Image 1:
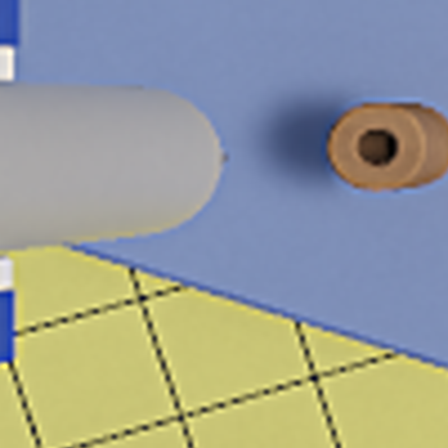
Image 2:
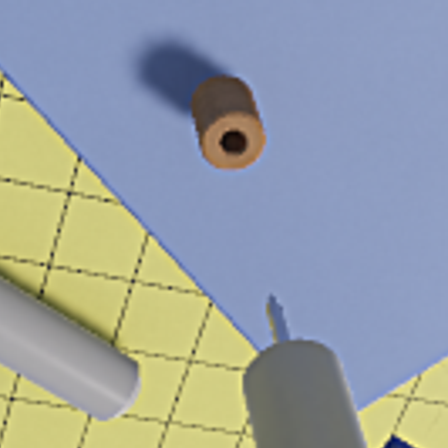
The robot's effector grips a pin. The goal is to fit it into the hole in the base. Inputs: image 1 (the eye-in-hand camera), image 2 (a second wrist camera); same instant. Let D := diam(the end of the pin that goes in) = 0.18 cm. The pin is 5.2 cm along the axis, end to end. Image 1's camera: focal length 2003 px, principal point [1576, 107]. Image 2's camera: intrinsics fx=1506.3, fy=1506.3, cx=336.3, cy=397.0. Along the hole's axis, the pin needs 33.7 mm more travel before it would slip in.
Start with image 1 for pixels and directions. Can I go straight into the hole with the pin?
Yes. It's lined up and straight, so guide it straight in.
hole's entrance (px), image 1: [375, 147]
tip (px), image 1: [226, 156]
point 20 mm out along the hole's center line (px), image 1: [296, 150]
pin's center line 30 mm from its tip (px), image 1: [33, 165]
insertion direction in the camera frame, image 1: [-0.25, 0.01, 0.97]
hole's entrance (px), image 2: [233, 143]
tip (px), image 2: [270, 294]
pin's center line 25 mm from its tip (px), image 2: [309, 441]
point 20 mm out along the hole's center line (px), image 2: [256, 227]
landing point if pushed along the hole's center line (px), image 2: [229, 143]
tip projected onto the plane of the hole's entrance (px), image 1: [370, 149]

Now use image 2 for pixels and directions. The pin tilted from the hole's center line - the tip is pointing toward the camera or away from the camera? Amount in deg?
away, 0.1 degrees
